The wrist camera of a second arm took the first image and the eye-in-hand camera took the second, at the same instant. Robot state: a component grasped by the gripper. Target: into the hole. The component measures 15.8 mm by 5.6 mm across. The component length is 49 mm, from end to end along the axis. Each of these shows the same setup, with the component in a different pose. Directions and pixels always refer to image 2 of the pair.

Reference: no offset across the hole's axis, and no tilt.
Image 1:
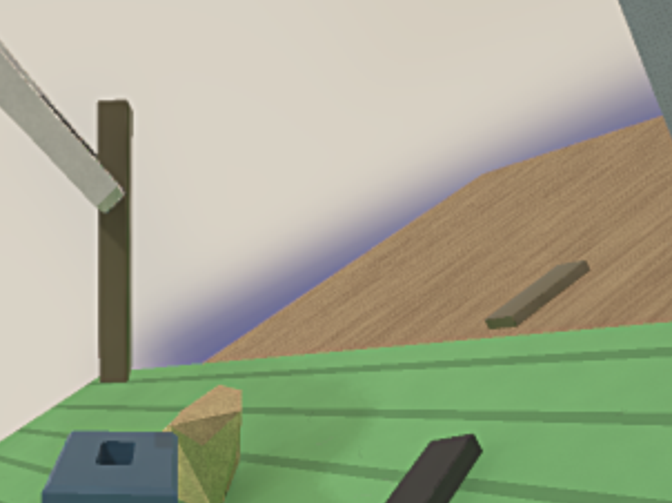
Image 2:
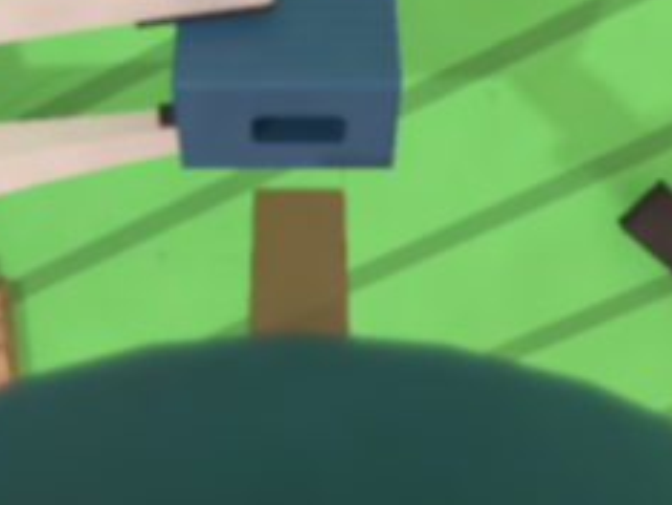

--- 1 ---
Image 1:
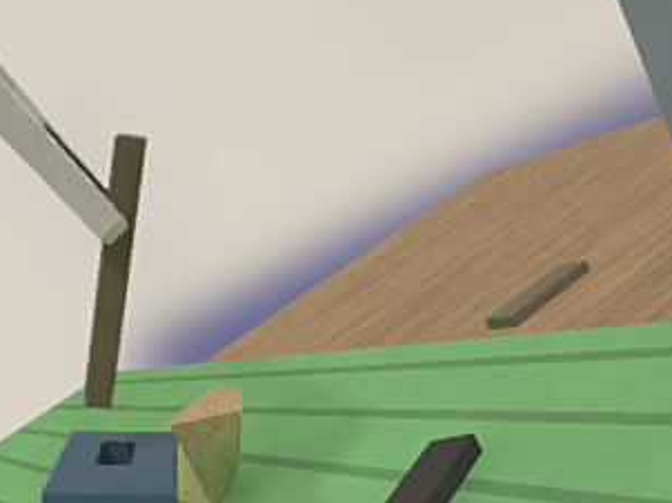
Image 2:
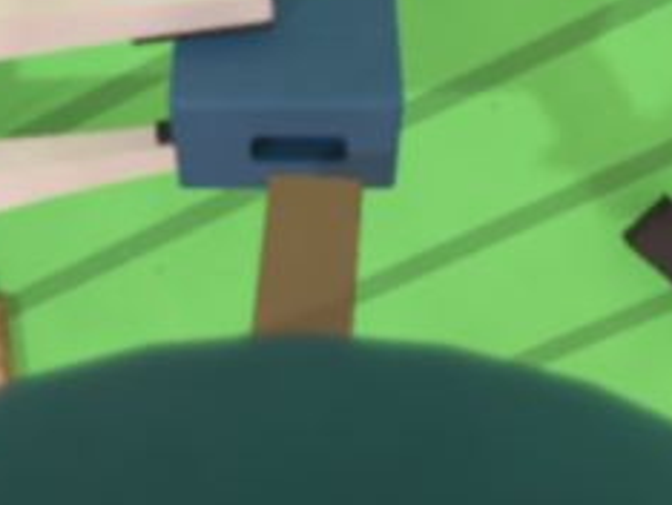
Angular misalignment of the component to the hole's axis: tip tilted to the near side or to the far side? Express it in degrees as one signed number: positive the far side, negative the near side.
-7.7
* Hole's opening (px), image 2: (298, 149)
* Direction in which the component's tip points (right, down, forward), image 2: [0.09, -0.85, 0.52]
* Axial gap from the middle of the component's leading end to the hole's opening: 10.8 mm

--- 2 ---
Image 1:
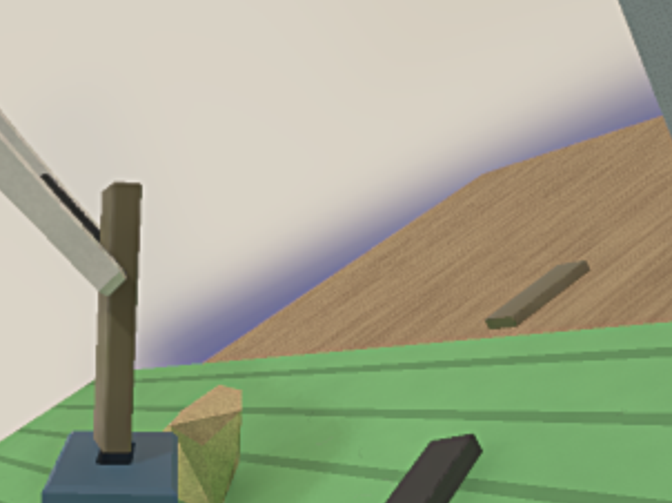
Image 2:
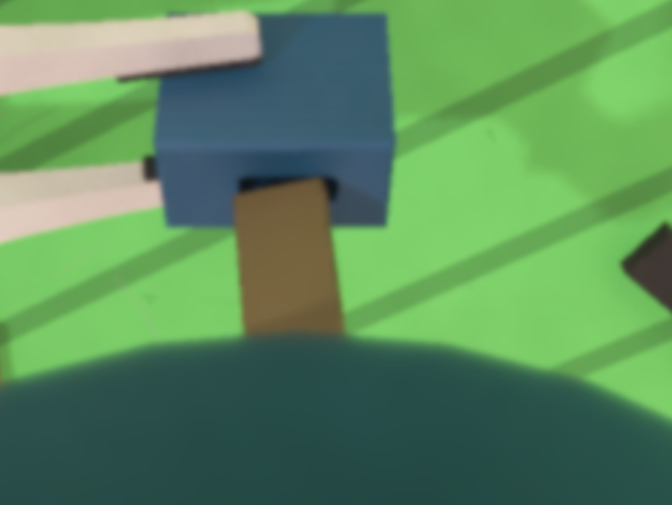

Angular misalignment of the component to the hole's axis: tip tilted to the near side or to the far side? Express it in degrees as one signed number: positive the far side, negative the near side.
-1.8
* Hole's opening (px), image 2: (288, 189)
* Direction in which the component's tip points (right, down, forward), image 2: [-0.09, -0.79, 0.61]
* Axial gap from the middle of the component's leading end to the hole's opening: 1.7 mm

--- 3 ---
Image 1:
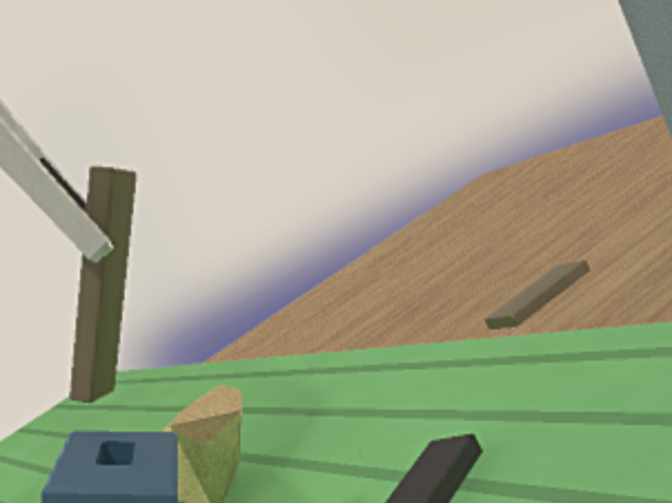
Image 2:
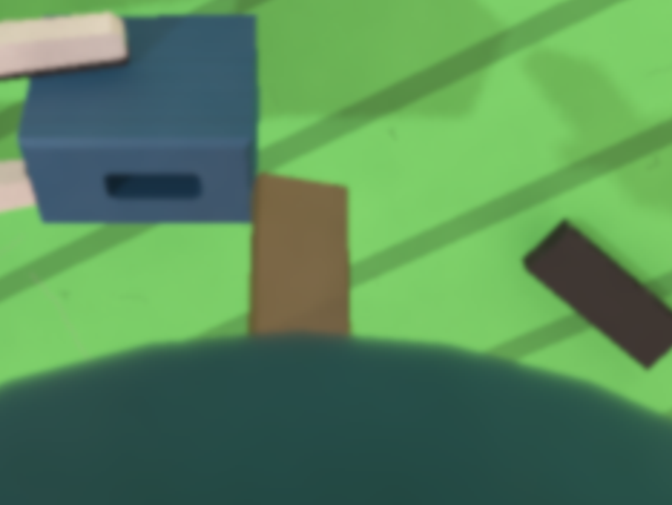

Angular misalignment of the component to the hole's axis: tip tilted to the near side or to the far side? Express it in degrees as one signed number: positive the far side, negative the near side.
-6.0
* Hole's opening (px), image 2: (153, 186)
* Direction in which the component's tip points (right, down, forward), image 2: [0.01, -0.83, 0.55]
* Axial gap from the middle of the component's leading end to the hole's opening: 5.8 mm
